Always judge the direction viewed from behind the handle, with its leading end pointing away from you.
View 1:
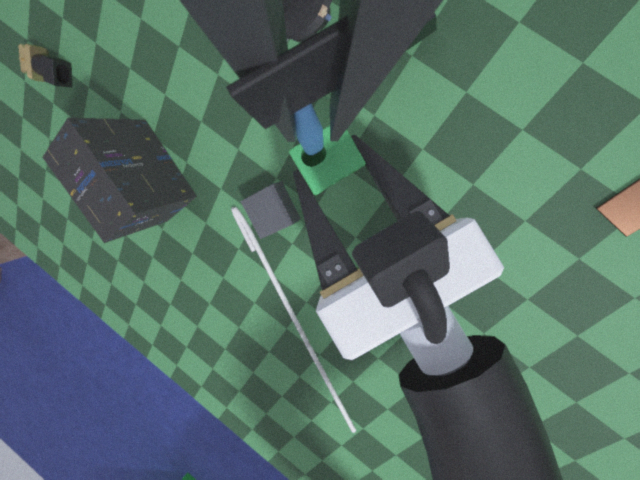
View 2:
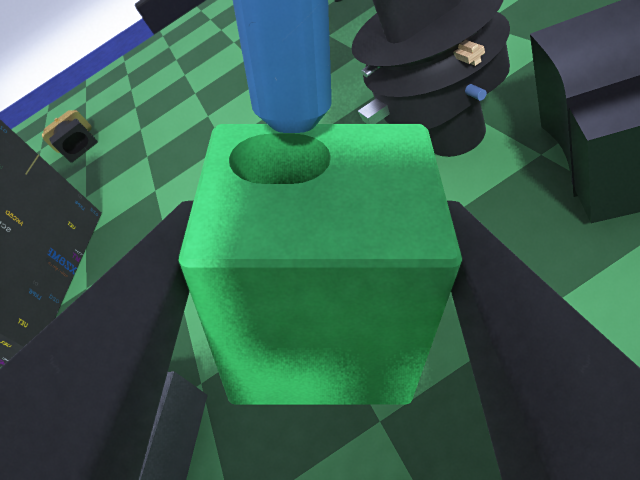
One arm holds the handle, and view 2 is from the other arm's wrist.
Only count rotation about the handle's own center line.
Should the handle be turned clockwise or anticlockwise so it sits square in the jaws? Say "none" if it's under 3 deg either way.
clockwise
